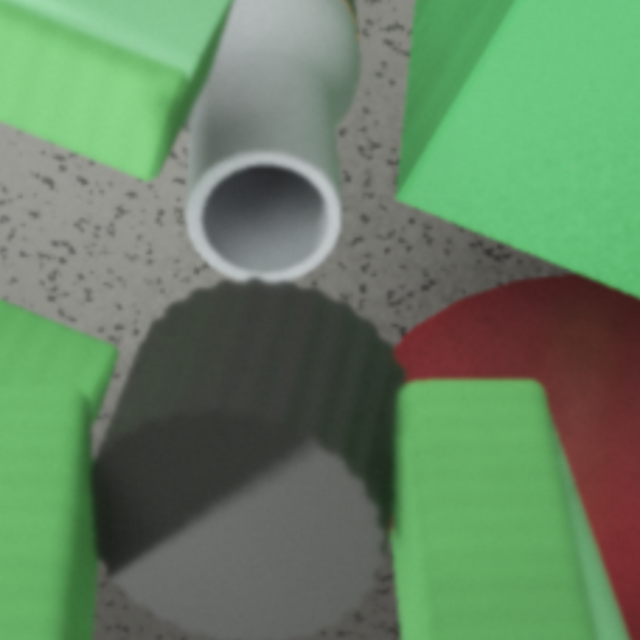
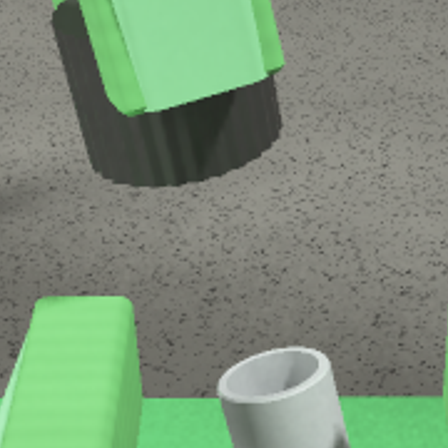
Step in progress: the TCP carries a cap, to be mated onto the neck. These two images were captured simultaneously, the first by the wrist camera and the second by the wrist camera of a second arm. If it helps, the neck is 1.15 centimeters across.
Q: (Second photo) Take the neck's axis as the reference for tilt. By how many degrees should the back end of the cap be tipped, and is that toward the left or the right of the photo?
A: 2°, toward the left.
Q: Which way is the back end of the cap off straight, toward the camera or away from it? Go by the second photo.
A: Toward the camera, by 11°.
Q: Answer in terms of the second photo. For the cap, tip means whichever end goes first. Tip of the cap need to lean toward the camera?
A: Yes
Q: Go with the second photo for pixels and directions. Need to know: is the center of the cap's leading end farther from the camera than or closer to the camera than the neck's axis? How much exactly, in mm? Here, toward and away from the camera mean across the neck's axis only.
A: 0 mm
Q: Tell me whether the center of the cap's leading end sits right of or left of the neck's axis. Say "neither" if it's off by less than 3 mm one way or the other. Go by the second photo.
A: neither
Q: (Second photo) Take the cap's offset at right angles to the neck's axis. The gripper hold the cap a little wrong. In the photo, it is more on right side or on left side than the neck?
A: Left side
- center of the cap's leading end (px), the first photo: (271, 395)
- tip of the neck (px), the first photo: (265, 219)
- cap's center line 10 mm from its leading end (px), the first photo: (242, 495)
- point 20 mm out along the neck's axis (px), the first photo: (270, 378)
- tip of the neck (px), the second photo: (272, 373)
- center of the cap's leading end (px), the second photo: (186, 140)
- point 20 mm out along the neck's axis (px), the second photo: (222, 182)
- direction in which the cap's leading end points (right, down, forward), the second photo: [0.15, 0.81, 0.57]
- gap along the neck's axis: 25 mm
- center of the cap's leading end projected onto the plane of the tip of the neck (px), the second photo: (251, 380)
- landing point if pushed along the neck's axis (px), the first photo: (264, 193)
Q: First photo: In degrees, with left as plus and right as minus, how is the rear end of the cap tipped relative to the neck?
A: +11°
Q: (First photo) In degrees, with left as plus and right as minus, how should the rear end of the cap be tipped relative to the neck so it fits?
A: -11°
